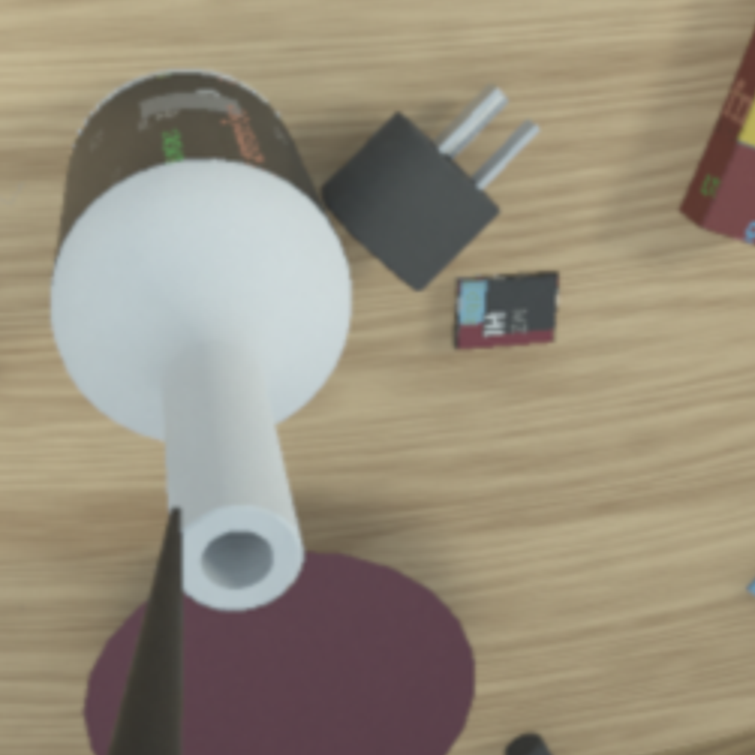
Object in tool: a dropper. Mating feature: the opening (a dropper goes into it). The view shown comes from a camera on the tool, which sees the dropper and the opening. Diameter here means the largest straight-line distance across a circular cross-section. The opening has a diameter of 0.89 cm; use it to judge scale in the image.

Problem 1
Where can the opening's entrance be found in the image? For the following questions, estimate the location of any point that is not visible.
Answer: (237, 560)
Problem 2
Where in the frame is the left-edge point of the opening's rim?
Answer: (200, 564)
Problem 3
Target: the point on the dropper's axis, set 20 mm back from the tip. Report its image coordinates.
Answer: (163, 611)
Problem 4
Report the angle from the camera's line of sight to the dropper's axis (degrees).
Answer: 31.0
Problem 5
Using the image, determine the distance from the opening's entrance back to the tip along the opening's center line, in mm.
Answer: 11
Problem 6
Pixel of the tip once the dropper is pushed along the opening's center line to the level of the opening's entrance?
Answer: (173, 465)
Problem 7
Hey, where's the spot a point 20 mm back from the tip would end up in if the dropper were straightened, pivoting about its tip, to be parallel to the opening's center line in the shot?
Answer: (182, 610)
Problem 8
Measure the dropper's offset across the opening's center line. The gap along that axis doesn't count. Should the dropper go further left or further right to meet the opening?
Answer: right
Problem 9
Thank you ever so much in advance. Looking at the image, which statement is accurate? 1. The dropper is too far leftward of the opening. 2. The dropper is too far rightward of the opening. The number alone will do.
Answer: 1
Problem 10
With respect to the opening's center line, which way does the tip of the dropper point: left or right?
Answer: Right
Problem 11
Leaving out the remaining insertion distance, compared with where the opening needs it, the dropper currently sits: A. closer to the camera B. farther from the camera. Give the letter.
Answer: A
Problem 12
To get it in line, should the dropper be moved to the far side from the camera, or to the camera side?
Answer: To the far side from the camera, 15 mm.
